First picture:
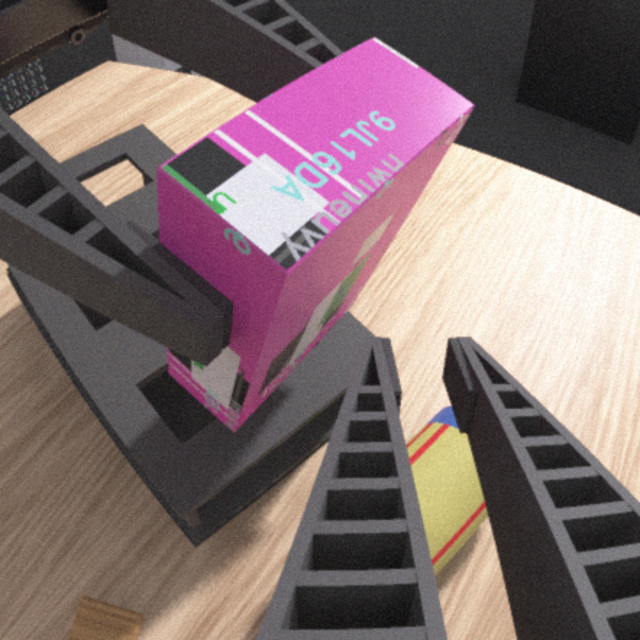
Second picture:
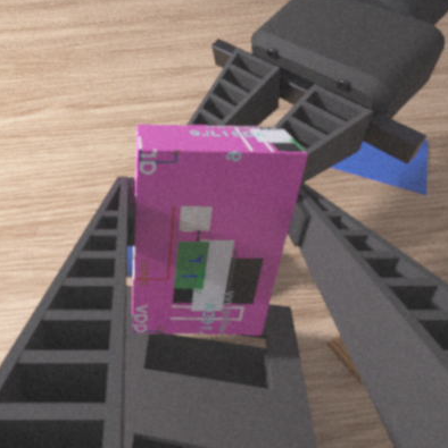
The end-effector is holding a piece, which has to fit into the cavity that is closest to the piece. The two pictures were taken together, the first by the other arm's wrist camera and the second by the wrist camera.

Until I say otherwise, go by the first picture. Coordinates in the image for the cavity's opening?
(228, 363)
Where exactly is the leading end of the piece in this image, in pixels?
(265, 337)
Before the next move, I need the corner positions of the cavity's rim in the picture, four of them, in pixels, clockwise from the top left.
(135, 384), (269, 295), (319, 343), (181, 444)
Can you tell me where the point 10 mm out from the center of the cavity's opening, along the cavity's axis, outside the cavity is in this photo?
(227, 343)
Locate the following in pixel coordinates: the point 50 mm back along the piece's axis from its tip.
(311, 206)
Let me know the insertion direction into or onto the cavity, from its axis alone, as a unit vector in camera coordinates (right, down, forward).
[-0.11, 0.53, 0.84]
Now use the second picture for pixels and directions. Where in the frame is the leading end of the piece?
(192, 312)
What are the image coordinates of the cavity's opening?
(207, 350)
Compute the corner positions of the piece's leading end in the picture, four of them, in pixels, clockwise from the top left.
(132, 291), (245, 293), (261, 335), (132, 333)
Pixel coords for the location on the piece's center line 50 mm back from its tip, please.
(208, 191)
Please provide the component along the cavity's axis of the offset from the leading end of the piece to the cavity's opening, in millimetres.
14 mm
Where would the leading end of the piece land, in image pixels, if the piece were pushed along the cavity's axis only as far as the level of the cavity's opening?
(189, 332)
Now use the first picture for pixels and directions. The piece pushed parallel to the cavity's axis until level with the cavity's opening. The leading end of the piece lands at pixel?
(263, 366)
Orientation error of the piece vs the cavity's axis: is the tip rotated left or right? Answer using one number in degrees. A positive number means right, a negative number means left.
-5.8
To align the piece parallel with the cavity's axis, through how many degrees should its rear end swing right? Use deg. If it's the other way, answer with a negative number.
-5.8
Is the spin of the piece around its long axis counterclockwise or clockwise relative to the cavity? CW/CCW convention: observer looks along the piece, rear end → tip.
counterclockwise
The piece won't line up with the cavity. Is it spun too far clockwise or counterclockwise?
It's spun 9.7° too far counterclockwise.
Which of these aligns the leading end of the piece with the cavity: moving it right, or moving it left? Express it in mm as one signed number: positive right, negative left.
-9
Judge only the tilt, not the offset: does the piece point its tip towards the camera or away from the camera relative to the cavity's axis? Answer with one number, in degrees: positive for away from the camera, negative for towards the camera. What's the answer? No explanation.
8.1
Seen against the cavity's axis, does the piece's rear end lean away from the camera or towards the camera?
towards
